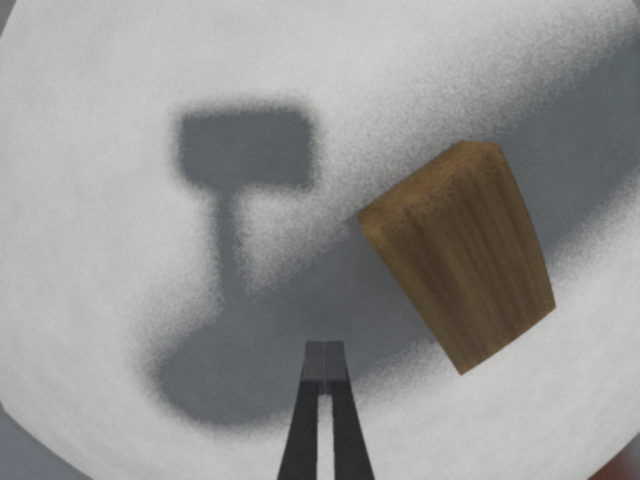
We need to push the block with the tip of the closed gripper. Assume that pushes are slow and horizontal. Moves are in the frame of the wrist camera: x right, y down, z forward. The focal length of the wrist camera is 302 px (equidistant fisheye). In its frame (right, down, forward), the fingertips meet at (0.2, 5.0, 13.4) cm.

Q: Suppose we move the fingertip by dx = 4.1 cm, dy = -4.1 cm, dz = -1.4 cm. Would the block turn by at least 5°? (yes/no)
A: yes
